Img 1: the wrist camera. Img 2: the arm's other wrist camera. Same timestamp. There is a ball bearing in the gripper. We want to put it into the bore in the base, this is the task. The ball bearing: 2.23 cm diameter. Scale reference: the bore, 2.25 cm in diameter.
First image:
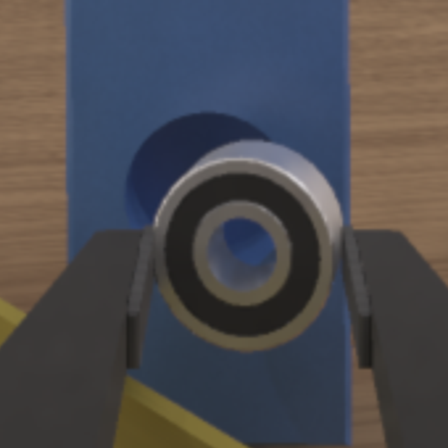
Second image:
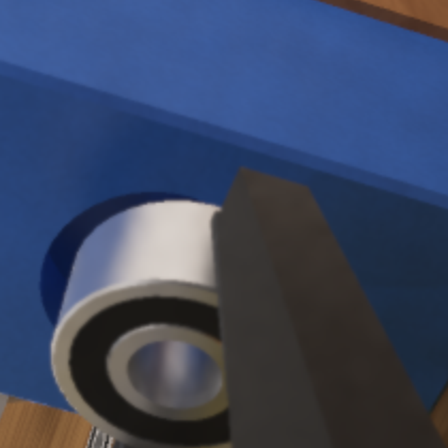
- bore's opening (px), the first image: (208, 195)
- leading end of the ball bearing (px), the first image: (256, 231)
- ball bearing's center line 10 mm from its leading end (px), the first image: (242, 253)
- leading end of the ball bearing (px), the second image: (189, 293)
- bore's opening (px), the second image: (151, 286)
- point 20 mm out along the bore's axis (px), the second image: (156, 419)
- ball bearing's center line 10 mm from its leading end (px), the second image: (175, 371)
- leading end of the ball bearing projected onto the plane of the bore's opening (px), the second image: (185, 240)
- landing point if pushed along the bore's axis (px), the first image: (255, 205)
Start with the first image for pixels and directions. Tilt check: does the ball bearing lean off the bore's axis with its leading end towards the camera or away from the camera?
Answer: away
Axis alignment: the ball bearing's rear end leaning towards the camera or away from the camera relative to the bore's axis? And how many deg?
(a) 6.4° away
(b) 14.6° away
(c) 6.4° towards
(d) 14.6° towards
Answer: c
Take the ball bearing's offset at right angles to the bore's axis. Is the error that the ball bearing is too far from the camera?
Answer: Yes
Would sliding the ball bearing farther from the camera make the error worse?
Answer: Yes
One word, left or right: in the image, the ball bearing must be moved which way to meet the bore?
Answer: left
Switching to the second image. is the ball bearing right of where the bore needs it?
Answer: yes
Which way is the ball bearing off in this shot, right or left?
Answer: It's off to the right.
